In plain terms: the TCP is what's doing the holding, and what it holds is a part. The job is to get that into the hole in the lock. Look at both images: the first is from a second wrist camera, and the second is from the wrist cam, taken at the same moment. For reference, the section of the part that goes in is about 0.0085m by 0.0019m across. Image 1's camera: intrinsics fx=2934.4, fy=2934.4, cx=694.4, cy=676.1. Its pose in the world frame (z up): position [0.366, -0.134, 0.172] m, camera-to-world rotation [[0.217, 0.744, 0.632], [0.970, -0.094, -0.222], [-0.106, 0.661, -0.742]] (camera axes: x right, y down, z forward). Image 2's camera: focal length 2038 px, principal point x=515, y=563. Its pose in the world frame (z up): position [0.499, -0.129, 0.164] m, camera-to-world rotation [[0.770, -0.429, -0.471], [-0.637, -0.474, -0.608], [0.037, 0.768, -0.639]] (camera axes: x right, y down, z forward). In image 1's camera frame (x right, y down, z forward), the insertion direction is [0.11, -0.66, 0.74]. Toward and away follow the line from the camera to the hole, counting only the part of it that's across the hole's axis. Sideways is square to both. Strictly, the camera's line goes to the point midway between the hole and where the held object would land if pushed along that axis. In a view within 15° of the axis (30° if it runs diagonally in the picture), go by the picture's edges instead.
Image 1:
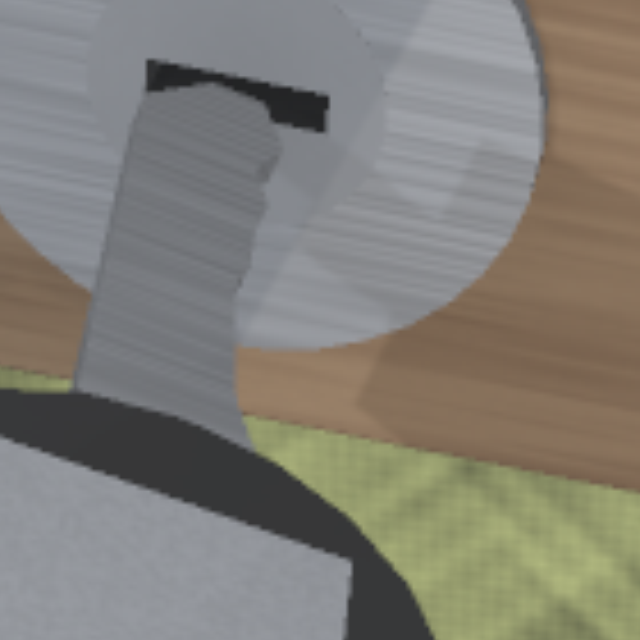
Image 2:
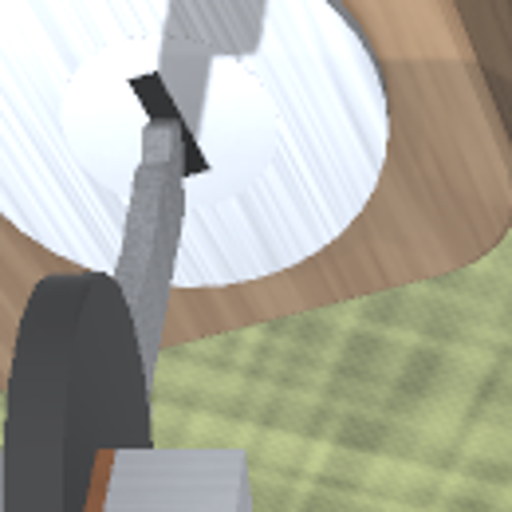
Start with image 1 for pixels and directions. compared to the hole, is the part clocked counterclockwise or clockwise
clockwise
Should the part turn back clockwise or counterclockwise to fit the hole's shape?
counterclockwise
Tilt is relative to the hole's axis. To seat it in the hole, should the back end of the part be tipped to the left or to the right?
left
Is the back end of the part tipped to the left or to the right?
right
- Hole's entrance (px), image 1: x=236, y=95
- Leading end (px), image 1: x=232, y=108
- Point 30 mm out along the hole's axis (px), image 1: x=69, y=482
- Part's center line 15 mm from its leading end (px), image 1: x=196, y=297
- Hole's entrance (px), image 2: x=170, y=125
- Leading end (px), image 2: x=167, y=137
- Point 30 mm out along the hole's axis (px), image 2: x=133, y=451
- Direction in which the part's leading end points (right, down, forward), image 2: [-0.01, -0.69, 0.73]
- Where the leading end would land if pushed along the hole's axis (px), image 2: x=168, y=125
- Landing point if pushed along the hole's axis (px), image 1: x=238, y=94
